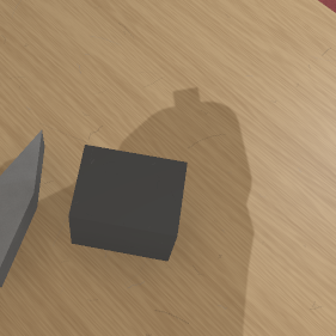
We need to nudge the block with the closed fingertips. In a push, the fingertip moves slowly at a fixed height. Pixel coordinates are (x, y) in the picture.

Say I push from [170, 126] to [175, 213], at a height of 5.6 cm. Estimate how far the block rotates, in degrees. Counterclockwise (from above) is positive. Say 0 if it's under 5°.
-44

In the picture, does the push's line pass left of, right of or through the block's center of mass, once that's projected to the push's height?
Right of it

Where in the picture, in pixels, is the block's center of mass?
[127, 204]

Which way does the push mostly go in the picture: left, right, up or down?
down
